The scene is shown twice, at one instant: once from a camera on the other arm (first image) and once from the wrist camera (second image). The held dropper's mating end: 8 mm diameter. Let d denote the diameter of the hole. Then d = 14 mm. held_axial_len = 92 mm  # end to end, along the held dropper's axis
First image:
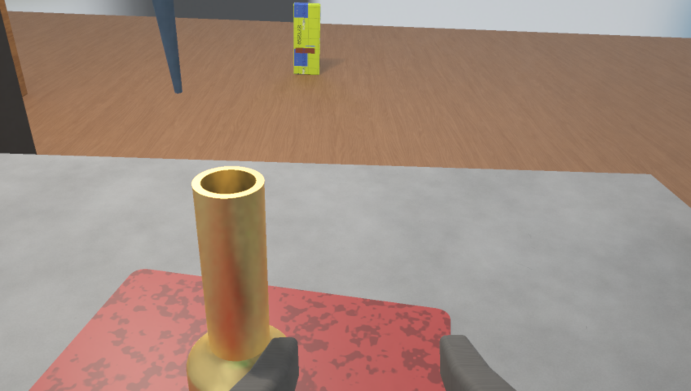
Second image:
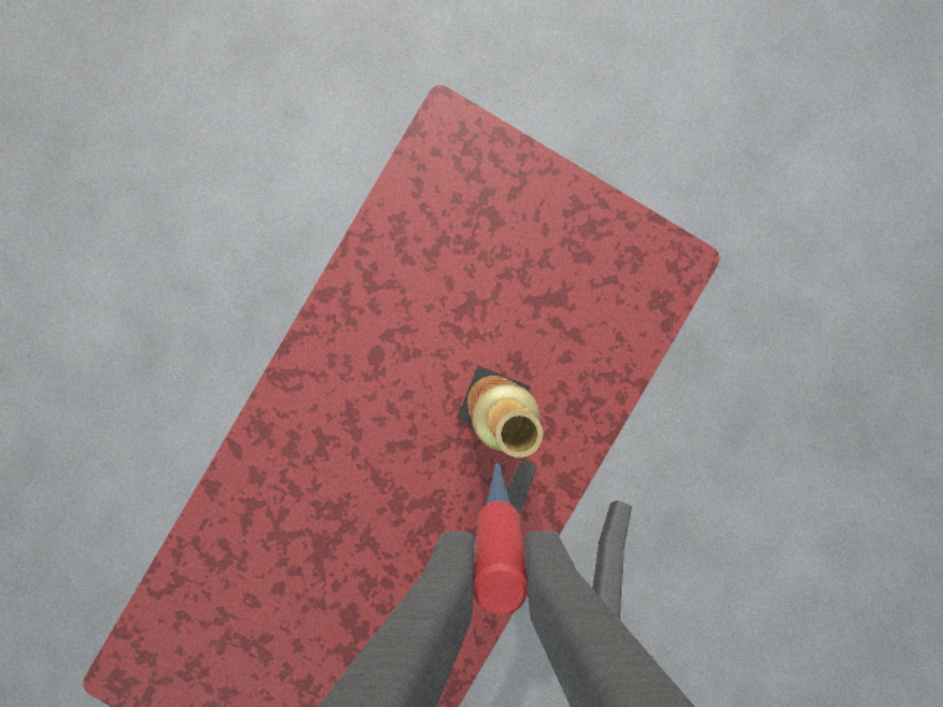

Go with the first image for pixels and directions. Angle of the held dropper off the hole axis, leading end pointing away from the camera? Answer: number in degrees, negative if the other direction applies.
6.1
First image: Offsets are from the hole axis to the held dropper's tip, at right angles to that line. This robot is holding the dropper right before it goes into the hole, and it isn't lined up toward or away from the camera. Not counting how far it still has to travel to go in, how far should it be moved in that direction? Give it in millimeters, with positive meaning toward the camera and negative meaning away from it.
-8.4 mm
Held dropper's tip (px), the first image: (178, 91)
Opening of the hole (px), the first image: (228, 181)
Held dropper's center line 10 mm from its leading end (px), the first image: (170, 45)
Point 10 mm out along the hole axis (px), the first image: (225, 144)
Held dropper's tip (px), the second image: (497, 465)
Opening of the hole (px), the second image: (519, 434)
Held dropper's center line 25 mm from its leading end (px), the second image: (498, 488)
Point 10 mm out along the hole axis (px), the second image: (522, 437)
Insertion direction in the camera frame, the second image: [-0.03, -0.01, 1.00]
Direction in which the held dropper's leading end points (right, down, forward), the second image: [0.03, -0.11, 0.99]
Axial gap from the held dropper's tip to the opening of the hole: 26.2 mm
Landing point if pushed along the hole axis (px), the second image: (492, 453)
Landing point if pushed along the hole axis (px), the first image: (190, 200)
